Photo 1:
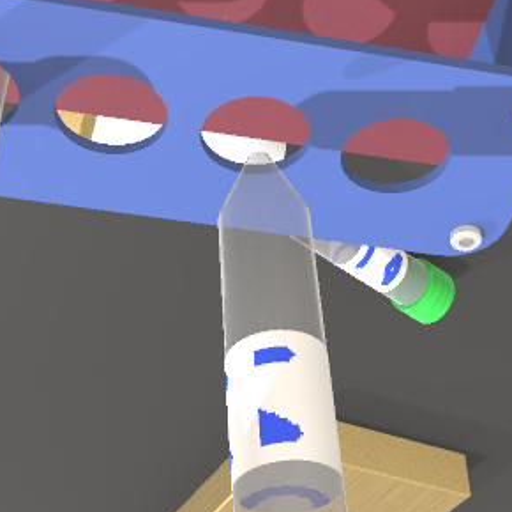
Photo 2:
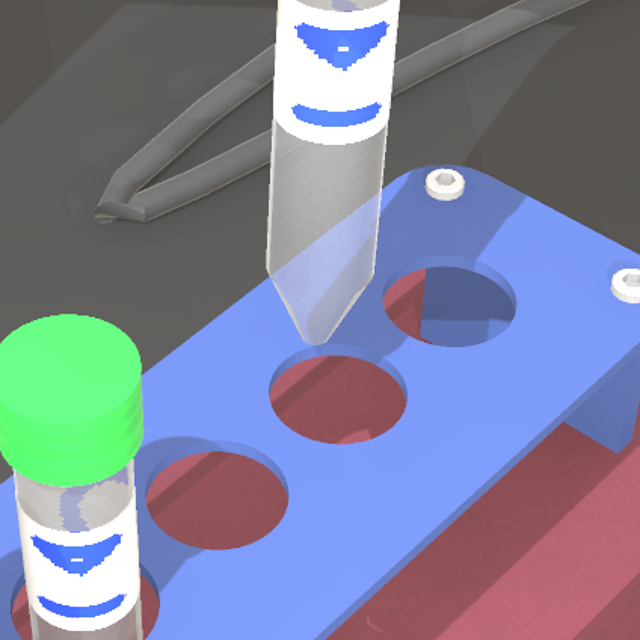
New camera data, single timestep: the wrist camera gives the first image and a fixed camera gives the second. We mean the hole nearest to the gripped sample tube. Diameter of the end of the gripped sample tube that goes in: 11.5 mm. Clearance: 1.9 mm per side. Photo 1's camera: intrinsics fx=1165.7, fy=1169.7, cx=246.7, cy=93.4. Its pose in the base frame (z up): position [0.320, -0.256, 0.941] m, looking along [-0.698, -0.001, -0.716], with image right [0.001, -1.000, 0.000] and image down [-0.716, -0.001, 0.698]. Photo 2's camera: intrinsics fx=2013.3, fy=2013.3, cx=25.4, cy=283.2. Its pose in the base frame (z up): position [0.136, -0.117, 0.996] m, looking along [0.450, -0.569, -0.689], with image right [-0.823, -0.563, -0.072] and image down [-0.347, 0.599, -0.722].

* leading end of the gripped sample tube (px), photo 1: [258, 158]
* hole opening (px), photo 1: [255, 136]
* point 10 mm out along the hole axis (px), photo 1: [256, 192]
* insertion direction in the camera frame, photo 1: [0.00, -0.70, 0.72]
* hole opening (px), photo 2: [337, 392]
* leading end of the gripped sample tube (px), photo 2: [315, 336]
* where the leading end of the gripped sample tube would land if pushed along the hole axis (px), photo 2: [313, 380]
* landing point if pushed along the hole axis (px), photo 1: [258, 120]
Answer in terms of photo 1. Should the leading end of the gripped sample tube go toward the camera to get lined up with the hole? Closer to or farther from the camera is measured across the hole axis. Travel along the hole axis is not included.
no
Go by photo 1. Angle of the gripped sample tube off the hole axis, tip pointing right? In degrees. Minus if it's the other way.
-3.4
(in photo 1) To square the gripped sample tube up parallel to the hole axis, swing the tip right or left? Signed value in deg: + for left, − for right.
-3.4
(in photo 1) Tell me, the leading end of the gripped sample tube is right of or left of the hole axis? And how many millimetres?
right, 0.3 mm
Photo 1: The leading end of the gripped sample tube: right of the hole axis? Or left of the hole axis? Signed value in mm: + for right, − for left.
0.3
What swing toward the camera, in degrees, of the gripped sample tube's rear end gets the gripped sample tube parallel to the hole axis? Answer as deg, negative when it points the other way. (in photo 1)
-0.2
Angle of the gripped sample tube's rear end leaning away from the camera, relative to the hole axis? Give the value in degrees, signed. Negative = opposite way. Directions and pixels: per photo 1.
-0.2
